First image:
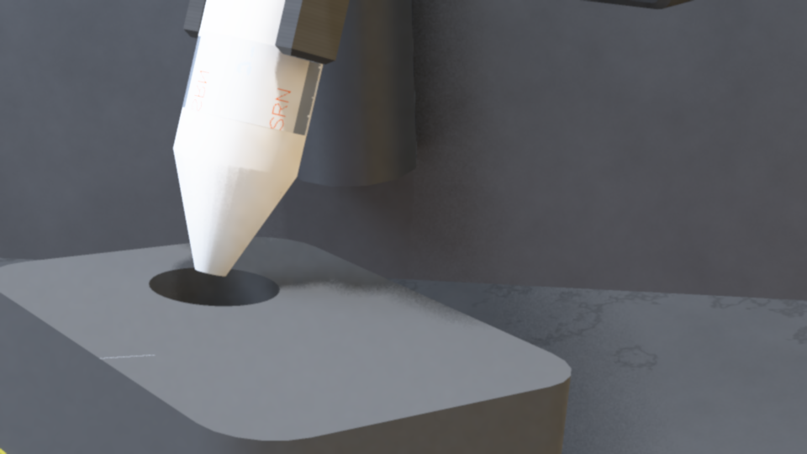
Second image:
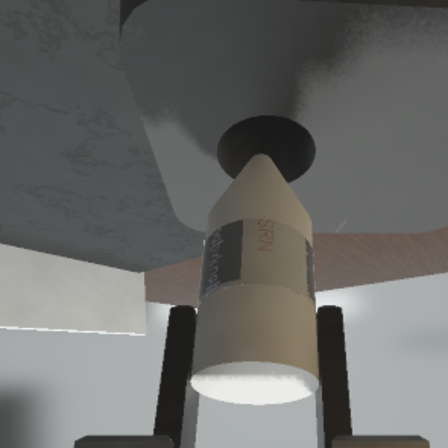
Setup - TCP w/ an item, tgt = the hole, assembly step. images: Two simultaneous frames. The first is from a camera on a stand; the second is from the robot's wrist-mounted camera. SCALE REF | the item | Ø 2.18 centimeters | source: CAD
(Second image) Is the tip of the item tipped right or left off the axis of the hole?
Right

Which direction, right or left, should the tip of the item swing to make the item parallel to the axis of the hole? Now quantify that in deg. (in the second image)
Left, 2.7°

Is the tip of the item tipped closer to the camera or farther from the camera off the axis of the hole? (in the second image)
Farther

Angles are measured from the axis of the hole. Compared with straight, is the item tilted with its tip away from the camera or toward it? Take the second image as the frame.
It's tilted with its tip away from the camera.

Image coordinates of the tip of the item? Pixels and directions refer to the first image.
(210, 272)

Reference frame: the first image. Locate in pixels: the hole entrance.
(214, 286)

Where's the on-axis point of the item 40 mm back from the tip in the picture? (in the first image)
(261, 47)

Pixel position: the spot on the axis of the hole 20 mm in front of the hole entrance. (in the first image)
(220, 174)

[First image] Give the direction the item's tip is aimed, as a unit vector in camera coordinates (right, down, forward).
[-0.23, 0.97, 0.05]

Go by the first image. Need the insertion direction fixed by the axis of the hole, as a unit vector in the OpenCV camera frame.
[-0.08, 0.96, 0.25]

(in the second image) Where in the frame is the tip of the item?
(261, 165)

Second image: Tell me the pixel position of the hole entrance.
(266, 156)

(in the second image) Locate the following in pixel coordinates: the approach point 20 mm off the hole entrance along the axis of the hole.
(270, 237)

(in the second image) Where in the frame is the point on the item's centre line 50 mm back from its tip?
(256, 366)

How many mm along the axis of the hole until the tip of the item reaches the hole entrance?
2.1 mm

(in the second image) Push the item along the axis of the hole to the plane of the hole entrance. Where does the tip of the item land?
(260, 156)

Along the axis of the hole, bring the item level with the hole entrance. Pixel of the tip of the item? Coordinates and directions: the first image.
(209, 284)
